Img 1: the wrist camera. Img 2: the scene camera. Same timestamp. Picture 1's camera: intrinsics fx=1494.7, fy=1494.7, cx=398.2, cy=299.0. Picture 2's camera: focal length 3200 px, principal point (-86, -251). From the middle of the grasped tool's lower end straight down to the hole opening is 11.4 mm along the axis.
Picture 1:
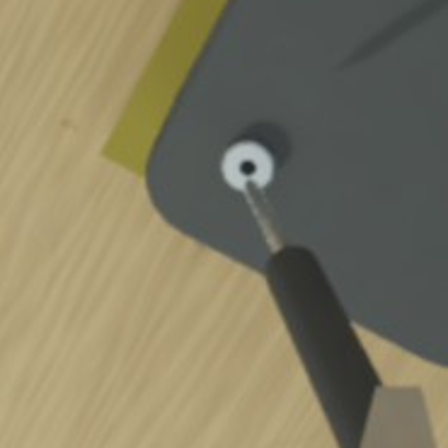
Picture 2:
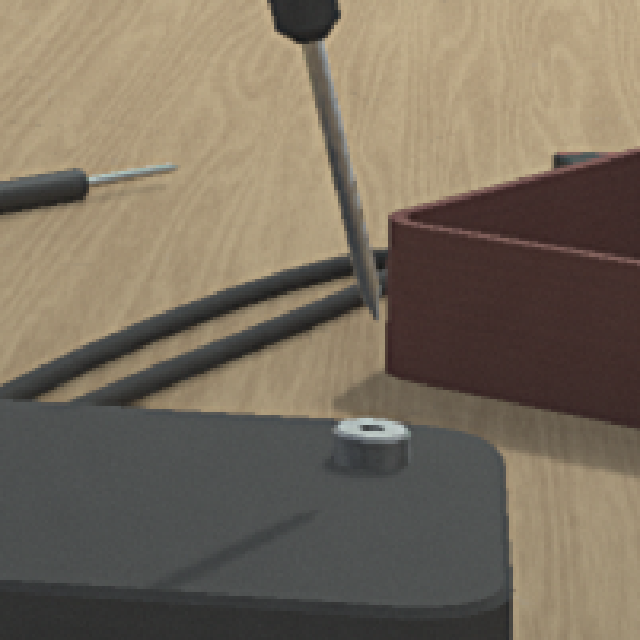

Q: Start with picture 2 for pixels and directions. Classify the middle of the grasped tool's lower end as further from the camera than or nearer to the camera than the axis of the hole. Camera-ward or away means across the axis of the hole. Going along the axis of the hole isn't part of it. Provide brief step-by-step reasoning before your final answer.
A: Picture 2: tip at (376, 320), hole at (371, 427)
Picture 1: tip at (247, 179), hole at (247, 167)
Let g be the gap along the axis, d the offset away from picture 2's camera, and s the offset to the right in picture 2
s ≈ 0.2 mm
In picture 2 it looks 10.3 mm out along the axis: 0.97 g + 0.26 d = 10.3
In picture 1 it looks 1.5 mm out along the axis: 0.34 g + 0.92 d - 0.2 s = 1.5
Solving: g = 11.3 mm, d = -2.5 mm
Final answer: nearer

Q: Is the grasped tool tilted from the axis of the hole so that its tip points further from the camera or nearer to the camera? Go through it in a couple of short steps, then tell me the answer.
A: If it were straight, the grasped tool would be seen about 77° from end-on
It's seen about 71° from end-on
Its tail end leans 77 - 71 = 6° nearer to the camera, so its tip points further from the camera
Final answer: further

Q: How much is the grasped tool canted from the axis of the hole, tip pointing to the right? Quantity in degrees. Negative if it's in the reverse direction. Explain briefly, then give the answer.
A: Tip at (376, 320)
30 mm back along its center line: (309, 28)
If it were straight, that would be at (384, 16)
The difference has a component of 74.1 px to the left
At about 10.42 px/mm, that's 74.1 / 10.42 = 7.1 mm
Its tail end leans asin(7.1 / 30) = 14° that way, so its tip points to the right
Final answer: +14
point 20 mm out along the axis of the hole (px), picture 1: (233, 218)
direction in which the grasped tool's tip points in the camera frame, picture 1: [-0.26, -0.42, 0.87]
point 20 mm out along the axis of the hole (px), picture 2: (376, 228)
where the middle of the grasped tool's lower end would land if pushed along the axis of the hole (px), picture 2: (373, 434)
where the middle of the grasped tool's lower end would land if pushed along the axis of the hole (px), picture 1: (254, 152)

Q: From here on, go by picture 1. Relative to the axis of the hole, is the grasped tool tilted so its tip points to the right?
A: no

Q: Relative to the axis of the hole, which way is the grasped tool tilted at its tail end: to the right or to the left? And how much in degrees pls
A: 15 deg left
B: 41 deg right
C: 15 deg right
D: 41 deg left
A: C
